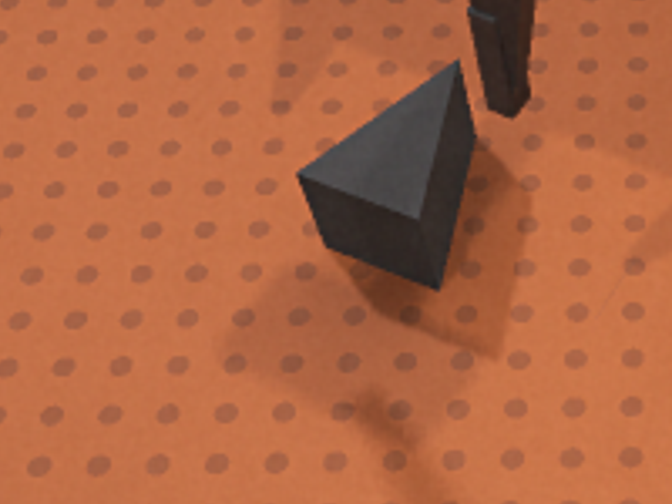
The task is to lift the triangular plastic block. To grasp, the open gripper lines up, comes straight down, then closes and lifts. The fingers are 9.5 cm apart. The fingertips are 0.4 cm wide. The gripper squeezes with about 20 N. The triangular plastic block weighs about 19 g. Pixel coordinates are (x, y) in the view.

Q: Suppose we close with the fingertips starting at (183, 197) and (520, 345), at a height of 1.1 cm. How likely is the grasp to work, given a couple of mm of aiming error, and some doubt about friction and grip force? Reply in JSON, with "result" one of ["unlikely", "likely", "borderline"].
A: {"result": "unlikely"}
